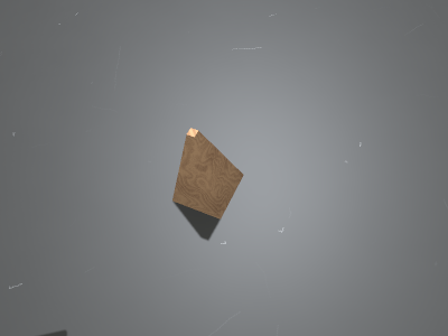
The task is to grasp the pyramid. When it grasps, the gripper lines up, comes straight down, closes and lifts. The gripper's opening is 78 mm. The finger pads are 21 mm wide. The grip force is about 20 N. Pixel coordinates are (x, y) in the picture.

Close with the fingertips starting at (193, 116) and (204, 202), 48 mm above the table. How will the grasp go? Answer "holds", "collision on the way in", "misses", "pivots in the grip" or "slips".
holds
